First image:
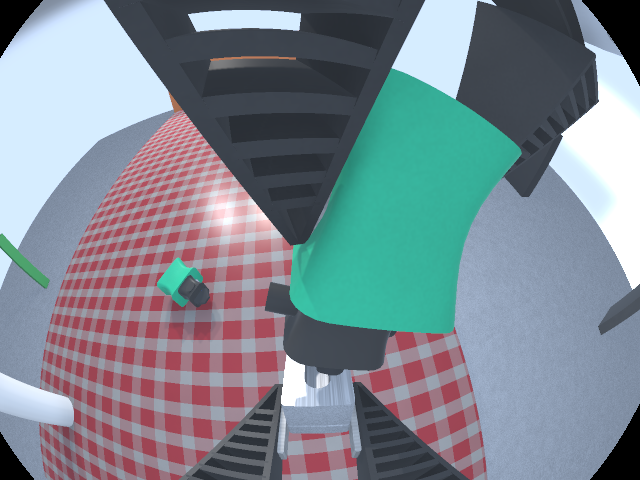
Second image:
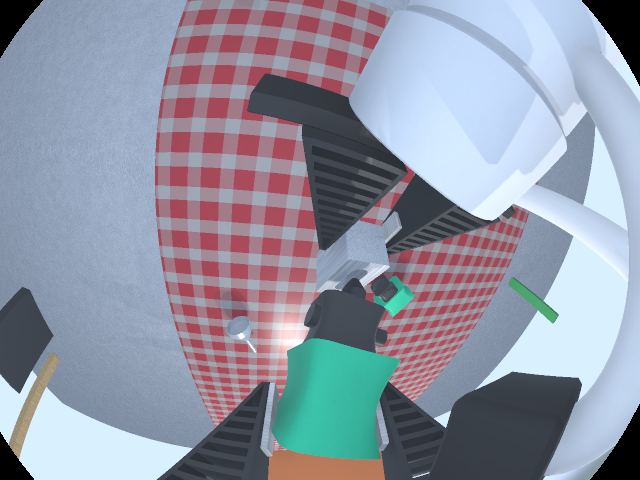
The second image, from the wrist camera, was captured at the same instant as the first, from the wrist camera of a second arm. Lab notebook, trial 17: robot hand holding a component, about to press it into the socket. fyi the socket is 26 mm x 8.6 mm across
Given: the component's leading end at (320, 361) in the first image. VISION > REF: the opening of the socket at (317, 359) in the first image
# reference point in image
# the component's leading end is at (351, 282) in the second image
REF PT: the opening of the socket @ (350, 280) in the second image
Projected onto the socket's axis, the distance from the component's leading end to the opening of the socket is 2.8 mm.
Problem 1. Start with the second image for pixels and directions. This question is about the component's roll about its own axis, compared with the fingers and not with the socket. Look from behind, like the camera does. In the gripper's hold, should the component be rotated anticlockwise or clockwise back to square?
It should be rotated anticlockwise by 20 degrees.
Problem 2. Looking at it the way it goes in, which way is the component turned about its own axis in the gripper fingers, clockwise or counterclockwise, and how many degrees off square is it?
20° clockwise
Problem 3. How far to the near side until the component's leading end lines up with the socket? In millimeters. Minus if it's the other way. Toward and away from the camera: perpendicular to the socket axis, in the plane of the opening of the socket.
-3.4
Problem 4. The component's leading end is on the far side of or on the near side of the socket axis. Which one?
Near side
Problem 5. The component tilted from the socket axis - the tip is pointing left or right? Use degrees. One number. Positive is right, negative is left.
14
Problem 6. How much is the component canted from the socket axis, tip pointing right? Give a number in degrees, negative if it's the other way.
14
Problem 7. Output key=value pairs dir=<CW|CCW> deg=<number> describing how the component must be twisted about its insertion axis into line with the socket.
dir=CW deg=3
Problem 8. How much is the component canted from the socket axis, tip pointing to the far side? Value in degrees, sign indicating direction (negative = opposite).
8
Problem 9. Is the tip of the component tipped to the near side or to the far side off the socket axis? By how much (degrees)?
8° to the far side
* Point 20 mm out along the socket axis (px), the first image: (316, 316)
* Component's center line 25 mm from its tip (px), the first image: (344, 303)
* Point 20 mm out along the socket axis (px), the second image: (353, 319)
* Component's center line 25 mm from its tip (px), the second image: (341, 331)
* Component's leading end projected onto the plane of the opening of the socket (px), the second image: (351, 277)
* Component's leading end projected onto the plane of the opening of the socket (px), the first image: (320, 366)
